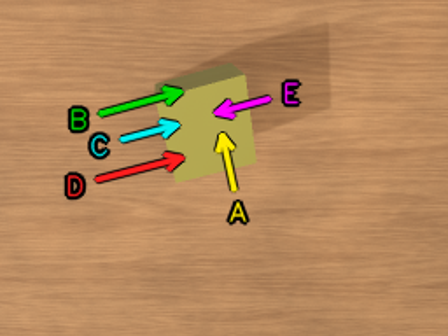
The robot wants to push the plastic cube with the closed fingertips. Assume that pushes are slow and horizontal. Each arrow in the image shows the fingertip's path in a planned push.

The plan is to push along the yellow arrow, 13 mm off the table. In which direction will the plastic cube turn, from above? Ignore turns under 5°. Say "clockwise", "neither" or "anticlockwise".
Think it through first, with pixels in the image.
The push goes from (234, 189) to (222, 135).
In the image, it goes mostly up.
The center of mass is at (203, 121). Projected to the push's height, it's at (202, 117).
The push's line passes right of the center of mass.
Pushing up, right of the center of mass, turns it counterclockwise.
Answer: anticlockwise
